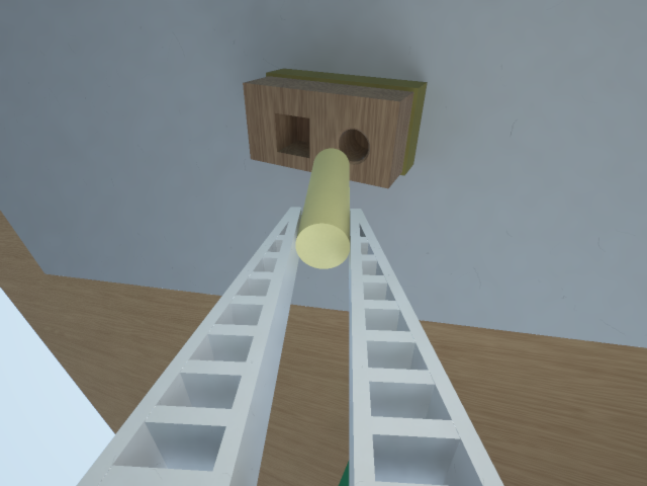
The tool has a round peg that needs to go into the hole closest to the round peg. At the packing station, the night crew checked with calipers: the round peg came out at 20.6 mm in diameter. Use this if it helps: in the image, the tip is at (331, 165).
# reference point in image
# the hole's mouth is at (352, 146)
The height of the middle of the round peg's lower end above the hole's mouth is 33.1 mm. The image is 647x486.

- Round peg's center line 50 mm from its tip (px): (327, 205)
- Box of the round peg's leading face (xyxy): [313, 148, 349, 182]

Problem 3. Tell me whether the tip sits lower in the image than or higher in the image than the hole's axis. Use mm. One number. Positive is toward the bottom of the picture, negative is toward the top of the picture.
1.4

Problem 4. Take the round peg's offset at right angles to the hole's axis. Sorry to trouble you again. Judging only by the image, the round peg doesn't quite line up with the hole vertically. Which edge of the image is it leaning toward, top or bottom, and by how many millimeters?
Bottom, 1.4 mm
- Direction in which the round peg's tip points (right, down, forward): [0.06, -0.55, 0.84]
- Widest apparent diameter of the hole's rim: 33 px
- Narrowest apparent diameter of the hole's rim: 29 px

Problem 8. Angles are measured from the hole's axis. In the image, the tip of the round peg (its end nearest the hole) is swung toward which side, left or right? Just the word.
left

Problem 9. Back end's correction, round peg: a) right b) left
b
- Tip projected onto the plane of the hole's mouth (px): (353, 148)
